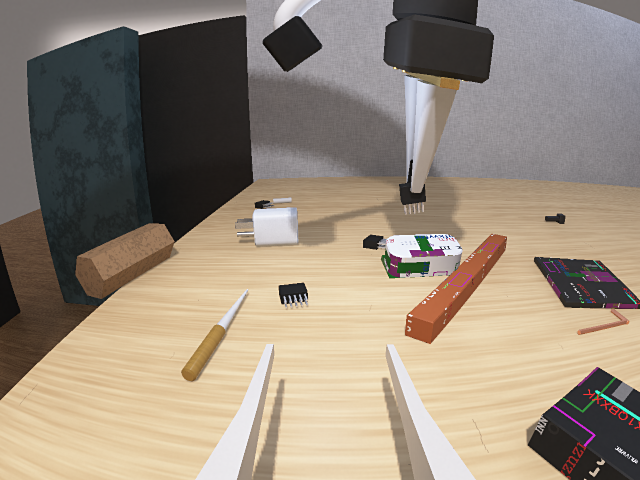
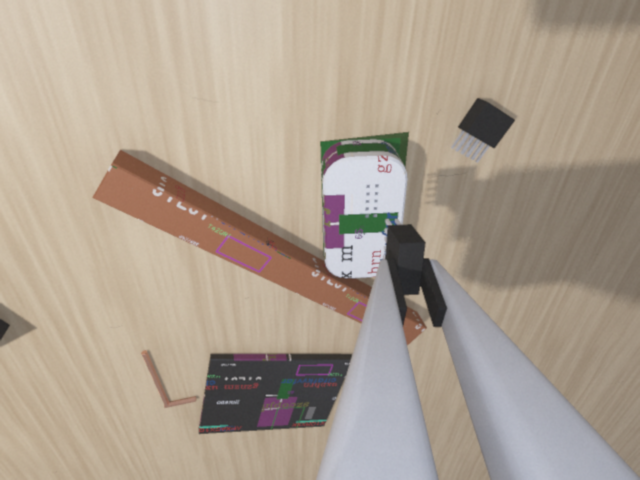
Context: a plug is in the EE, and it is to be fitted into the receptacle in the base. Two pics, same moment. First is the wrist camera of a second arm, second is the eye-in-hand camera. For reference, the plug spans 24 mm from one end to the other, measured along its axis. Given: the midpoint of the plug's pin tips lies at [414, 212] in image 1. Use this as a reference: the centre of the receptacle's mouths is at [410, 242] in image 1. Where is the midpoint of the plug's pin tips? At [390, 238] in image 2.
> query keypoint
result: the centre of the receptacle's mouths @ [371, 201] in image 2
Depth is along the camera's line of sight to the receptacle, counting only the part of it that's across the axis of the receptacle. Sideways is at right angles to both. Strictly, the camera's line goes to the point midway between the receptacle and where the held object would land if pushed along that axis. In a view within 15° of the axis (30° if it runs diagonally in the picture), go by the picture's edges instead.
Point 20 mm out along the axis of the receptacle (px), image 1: [412, 220]
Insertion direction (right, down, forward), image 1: [0.03, 0.87, 0.49]
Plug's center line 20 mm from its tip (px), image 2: [406, 264]
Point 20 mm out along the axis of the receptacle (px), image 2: [379, 227]
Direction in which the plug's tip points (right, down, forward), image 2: [-0.08, -0.42, 0.90]
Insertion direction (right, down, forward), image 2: [-0.02, -0.56, 0.83]
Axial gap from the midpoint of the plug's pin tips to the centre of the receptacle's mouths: 26 mm
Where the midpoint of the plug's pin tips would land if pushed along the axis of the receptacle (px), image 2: [378, 204]
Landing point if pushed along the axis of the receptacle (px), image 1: [411, 241]
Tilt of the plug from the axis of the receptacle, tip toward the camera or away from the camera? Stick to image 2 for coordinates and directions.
Away
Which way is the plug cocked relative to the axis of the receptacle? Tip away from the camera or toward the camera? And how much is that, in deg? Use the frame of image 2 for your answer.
Away, 7°
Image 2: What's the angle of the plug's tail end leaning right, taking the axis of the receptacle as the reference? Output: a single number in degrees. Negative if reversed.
6
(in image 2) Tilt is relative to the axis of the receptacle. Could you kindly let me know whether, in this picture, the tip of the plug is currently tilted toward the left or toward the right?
The tip is tilted toward the left.
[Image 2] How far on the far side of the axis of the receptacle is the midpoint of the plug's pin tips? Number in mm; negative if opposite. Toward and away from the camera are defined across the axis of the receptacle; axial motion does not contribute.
2
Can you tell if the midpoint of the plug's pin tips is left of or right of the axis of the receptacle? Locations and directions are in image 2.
Right
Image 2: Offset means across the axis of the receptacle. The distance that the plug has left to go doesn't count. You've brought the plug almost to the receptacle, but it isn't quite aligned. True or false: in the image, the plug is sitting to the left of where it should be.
False
